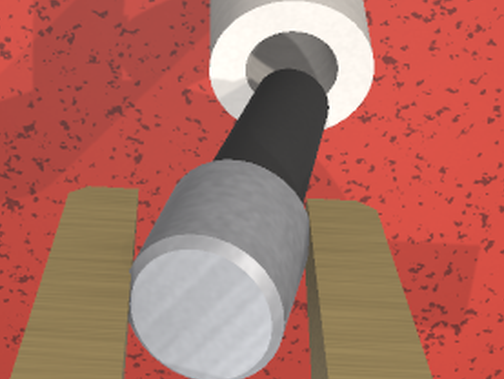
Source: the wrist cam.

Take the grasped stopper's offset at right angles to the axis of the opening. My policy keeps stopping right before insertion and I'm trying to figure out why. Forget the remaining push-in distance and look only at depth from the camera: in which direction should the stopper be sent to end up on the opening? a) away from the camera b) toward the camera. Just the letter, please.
b
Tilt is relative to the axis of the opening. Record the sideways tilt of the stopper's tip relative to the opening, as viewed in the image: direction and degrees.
Right, 13.2°
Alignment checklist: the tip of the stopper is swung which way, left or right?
right
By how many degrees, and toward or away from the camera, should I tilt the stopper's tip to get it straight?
12.7 degrees, toward the camera.
